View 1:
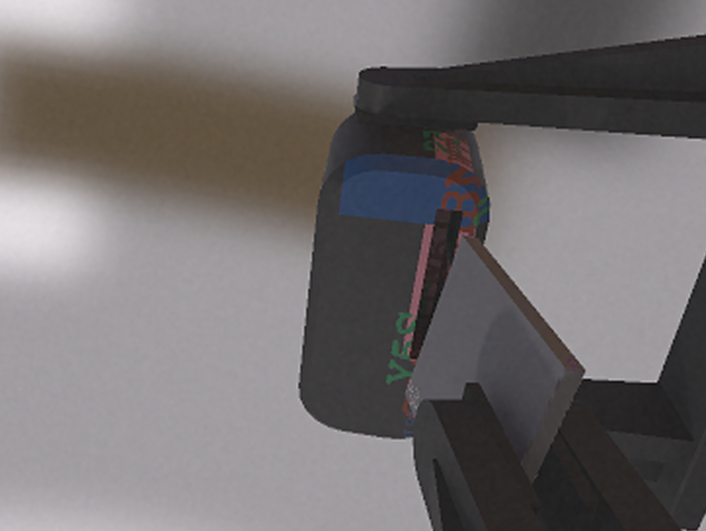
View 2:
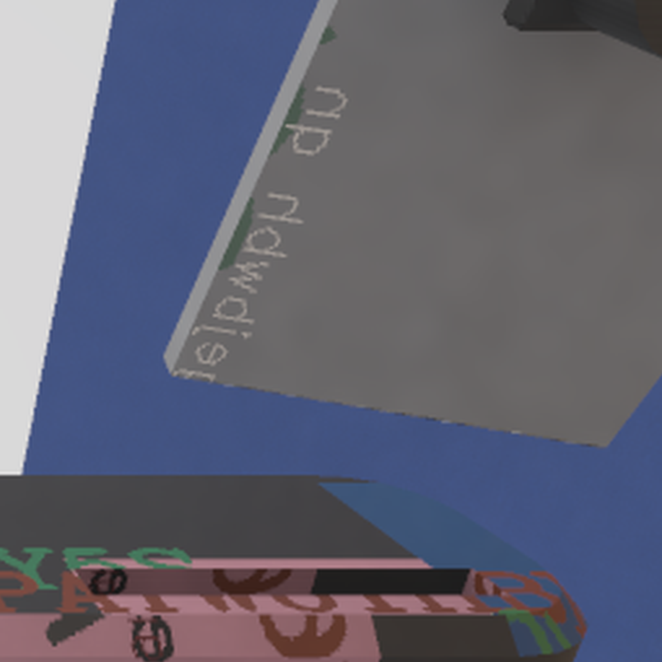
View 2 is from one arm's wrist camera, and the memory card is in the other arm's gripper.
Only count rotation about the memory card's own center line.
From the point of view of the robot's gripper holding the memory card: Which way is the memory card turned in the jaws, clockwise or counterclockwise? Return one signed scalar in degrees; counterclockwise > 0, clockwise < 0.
-10
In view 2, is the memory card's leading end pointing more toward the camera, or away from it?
Away
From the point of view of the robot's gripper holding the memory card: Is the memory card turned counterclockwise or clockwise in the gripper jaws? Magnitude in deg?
Clockwise, 10°
